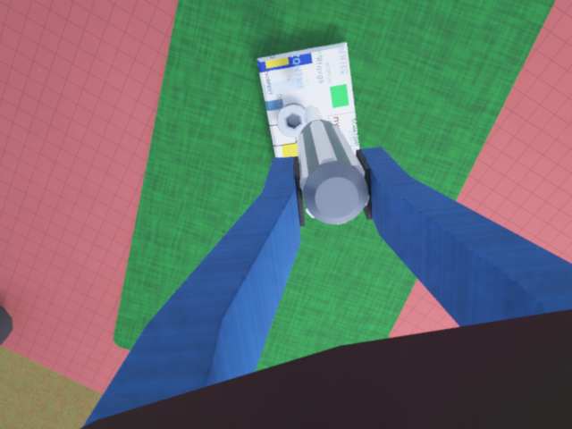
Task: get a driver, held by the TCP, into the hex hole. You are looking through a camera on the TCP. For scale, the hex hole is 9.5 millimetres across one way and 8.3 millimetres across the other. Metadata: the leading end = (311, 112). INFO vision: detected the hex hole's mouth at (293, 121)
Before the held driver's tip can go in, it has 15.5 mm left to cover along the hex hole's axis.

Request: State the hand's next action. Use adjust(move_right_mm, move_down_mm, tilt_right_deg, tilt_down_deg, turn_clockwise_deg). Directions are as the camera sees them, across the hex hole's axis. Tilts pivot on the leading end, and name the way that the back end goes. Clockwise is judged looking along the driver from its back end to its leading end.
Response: adjust(-11.4, 8.4, -4, 1, -4)
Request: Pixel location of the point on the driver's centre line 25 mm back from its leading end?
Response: (313, 119)
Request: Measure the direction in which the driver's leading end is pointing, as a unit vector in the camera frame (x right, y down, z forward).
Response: [0.01, -0.36, 0.93]
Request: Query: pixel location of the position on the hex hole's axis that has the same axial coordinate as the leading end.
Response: (291, 126)
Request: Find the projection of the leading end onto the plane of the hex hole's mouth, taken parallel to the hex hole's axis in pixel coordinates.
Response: (312, 107)
